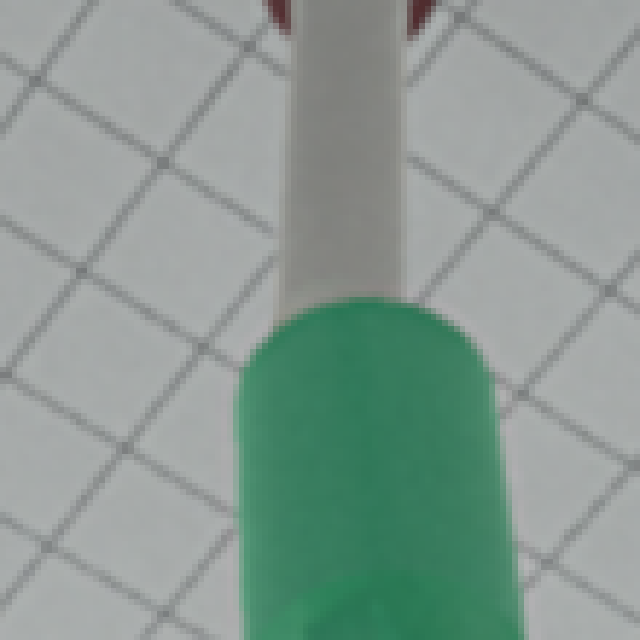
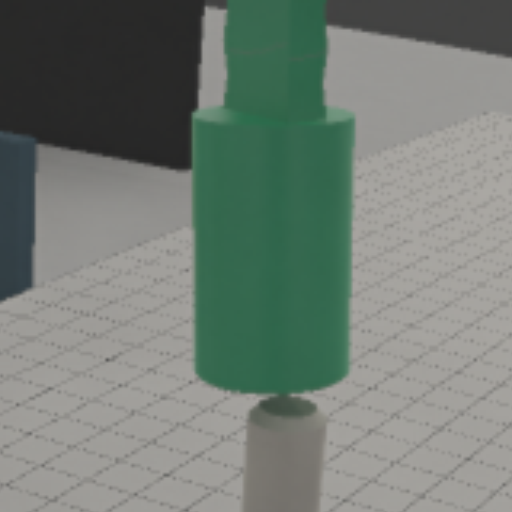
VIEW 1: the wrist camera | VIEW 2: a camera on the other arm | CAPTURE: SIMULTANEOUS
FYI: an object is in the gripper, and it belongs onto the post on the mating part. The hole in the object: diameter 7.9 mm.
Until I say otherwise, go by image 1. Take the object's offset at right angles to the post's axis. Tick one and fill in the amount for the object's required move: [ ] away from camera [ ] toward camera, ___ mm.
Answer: Toward camera, 2.2 mm
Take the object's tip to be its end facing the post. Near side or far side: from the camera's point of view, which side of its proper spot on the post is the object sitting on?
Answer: Far side
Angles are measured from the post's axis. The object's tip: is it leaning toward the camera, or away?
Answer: toward
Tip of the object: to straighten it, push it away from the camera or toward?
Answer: Away
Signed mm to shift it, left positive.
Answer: 1.5 mm
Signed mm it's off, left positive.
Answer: -1.5 mm
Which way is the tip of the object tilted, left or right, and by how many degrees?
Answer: Left, 3 degrees
